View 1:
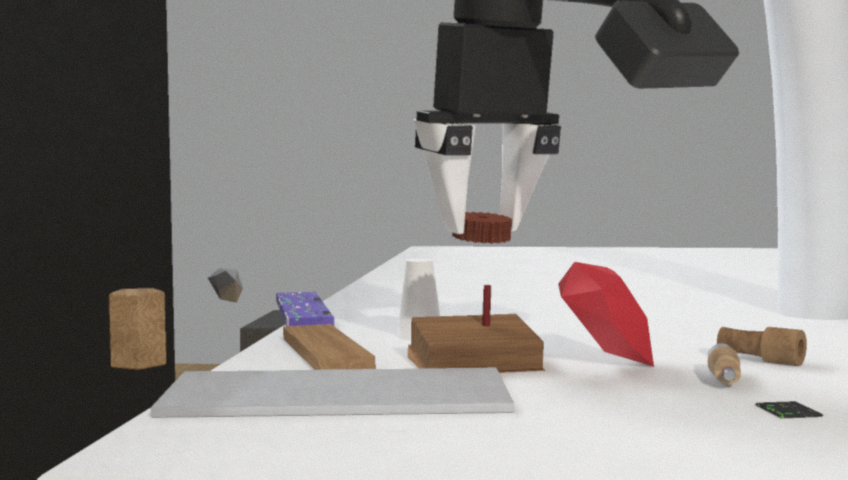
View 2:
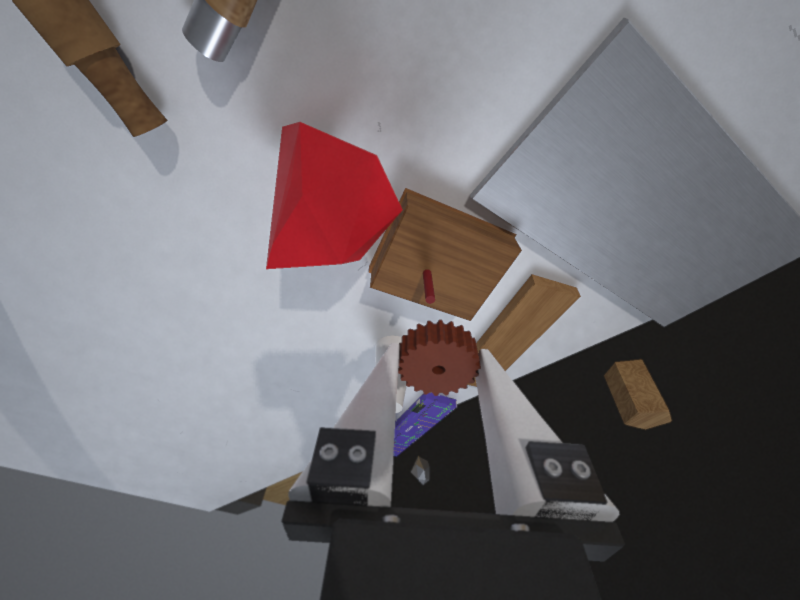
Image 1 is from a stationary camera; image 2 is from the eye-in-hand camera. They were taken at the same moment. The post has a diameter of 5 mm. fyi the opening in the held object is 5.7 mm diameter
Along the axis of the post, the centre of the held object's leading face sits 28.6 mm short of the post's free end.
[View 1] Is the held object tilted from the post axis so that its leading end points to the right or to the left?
Left
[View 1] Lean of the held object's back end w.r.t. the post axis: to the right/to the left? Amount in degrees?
2° right
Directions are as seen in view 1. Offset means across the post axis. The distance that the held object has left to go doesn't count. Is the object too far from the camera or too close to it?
Too far from the camera, by 3.9 mm.
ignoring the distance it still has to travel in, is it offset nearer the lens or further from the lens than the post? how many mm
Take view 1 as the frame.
further from the lens, 3.9 mm
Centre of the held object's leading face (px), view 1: (481,237)
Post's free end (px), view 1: (487,285)
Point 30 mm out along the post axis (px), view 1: (489,237)
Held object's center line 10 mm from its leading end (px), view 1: (482,221)
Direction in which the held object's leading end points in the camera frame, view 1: [-0.06, 0.98, 0.20]
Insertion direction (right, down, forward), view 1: [-0.02, 0.97, 0.22]
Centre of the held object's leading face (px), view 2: (437,349)
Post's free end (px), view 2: (430,299)
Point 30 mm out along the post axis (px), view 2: (435,341)
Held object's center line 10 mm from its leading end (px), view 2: (438,365)
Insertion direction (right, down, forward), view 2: [0.00, -0.61, 0.79]
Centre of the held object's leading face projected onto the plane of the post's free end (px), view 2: (432,309)
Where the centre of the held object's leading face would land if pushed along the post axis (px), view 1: (479,283)
